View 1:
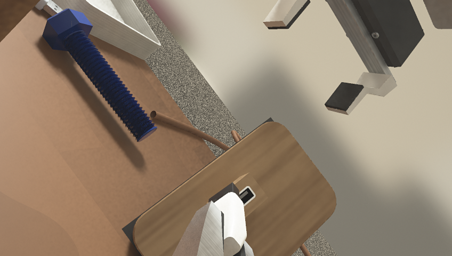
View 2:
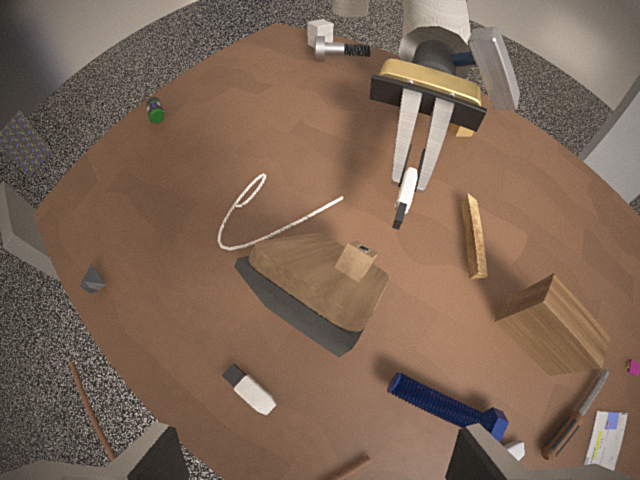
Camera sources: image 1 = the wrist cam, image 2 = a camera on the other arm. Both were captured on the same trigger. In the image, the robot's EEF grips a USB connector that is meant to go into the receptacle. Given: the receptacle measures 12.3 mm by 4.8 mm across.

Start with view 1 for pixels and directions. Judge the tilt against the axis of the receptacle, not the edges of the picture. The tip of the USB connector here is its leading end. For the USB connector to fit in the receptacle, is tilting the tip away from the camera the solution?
No

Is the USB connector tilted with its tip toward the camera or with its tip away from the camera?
It's tilted 24° with its tip away from the camera.

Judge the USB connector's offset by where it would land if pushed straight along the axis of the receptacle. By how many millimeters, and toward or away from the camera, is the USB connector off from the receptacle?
13.3 mm toward the camera.

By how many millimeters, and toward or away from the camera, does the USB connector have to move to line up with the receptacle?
13.3 mm away from the camera.

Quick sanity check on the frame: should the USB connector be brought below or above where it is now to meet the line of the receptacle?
Below

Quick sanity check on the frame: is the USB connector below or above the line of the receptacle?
Above

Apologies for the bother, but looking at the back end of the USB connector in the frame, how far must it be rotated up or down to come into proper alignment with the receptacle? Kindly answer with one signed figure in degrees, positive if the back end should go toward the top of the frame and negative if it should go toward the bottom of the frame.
+24°
